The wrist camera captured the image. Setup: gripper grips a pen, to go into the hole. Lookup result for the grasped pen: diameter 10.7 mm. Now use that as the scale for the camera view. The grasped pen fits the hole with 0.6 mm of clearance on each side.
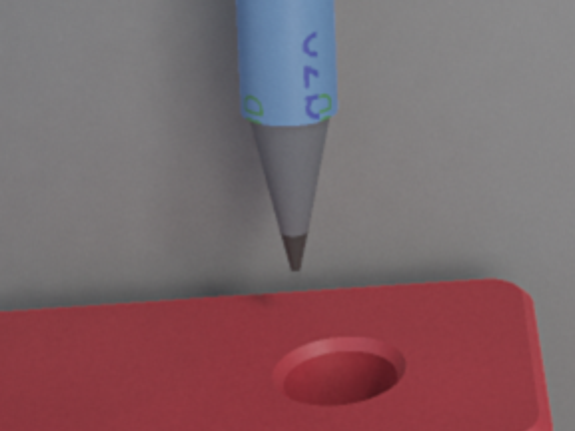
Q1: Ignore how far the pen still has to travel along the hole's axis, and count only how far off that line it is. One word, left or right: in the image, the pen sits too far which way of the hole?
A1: left
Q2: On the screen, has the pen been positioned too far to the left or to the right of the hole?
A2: It has been positioned too far to the left.
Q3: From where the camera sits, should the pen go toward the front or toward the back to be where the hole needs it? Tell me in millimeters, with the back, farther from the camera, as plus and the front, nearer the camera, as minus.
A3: -12 mm
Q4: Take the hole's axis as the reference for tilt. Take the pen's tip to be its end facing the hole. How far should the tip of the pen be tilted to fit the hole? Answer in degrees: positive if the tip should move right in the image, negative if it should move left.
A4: +5°
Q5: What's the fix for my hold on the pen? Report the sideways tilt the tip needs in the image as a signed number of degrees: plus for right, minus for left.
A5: 5°
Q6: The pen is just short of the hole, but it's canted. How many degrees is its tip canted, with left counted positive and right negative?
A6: +5°
